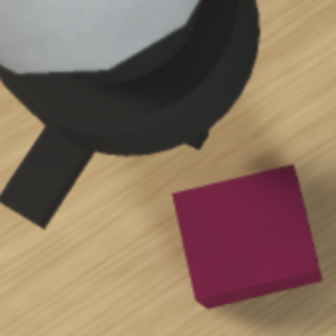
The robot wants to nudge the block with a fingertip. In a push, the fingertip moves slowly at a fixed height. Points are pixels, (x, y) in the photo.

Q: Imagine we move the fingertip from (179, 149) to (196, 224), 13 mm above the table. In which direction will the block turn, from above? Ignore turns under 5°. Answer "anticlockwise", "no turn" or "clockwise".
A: anticlockwise
